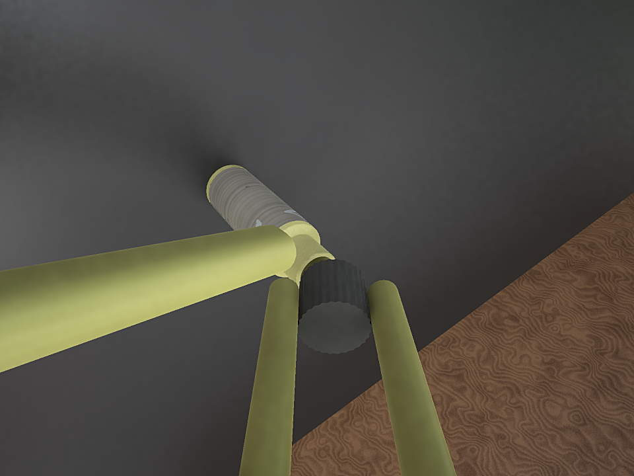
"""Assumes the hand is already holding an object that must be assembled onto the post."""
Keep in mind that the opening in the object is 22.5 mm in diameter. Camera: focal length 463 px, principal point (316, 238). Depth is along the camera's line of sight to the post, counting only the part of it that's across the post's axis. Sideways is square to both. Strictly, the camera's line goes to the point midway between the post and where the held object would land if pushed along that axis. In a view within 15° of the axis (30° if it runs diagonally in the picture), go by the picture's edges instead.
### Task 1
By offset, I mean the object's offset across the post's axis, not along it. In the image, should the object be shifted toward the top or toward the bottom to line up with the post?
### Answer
Toward the bottom
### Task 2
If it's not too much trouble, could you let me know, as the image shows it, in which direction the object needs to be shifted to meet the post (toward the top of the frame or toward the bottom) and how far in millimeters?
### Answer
Toward the bottom of the frame, 1.0 mm
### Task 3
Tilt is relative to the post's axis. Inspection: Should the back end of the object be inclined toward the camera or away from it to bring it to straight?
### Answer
The back end should be inclined 17.8° away from the camera.
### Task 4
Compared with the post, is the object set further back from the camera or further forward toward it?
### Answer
Further forward
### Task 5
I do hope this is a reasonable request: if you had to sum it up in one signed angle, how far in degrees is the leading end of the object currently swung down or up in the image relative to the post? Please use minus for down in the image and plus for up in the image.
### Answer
+26.7°
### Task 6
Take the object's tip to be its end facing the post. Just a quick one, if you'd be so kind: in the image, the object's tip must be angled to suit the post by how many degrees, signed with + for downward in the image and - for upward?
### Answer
+26.7°
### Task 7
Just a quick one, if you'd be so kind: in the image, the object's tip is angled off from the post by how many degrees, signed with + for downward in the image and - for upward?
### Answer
-26.7°
